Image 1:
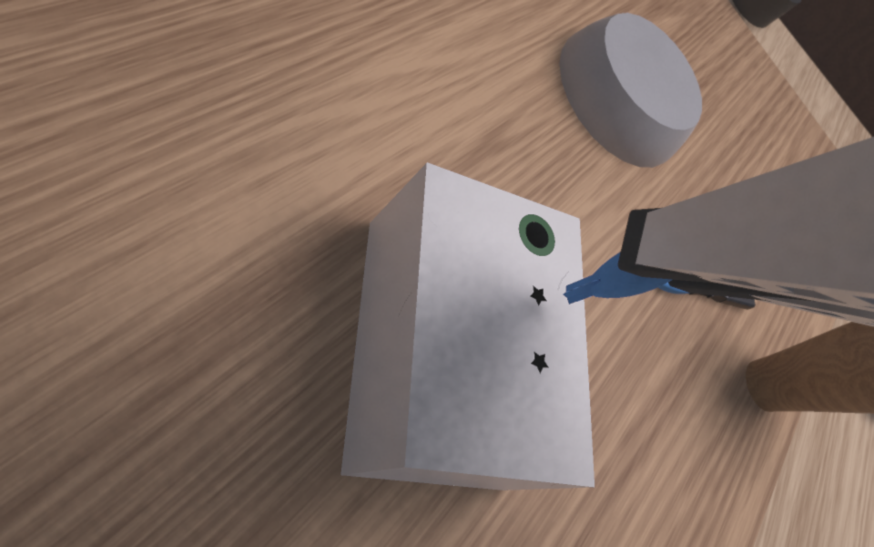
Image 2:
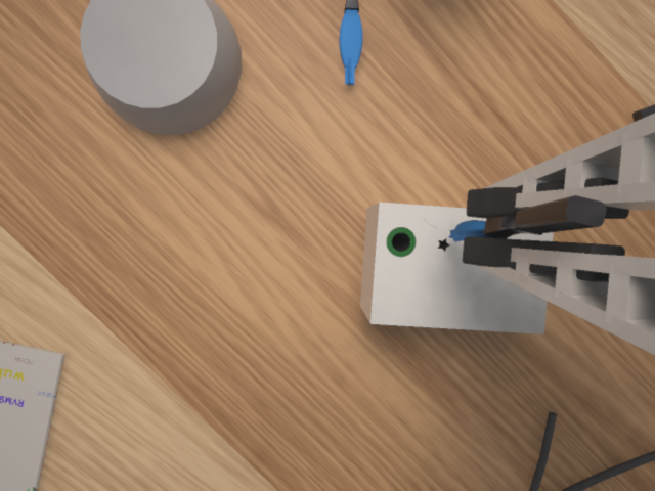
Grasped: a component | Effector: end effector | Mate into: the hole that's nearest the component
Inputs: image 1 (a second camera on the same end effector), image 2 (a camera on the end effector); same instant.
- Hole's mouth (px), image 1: (538, 295)
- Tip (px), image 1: (569, 295)
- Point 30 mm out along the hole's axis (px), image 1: (640, 246)
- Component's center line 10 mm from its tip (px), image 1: (604, 281)
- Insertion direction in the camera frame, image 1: [-0.48, 0.33, 0.81]
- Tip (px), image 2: (453, 235)
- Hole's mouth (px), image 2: (443, 244)
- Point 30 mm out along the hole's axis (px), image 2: (479, 248)
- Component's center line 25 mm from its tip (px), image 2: (486, 229)
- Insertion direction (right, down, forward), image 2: [-0.03, -0.04, 1.00]
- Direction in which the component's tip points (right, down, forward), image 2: [-0.03, 0.04, 1.00]
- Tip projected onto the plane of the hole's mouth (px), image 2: (447, 235)
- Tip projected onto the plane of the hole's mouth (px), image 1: (551, 303)
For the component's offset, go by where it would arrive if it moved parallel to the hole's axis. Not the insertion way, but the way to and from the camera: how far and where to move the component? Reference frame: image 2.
1 mm closer to the camera
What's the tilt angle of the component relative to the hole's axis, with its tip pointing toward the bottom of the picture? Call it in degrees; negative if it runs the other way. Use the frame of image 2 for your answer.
5
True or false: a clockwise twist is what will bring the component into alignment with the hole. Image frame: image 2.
False
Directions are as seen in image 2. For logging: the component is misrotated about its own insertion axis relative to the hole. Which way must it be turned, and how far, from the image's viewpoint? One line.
counterclockwise 9 degrees
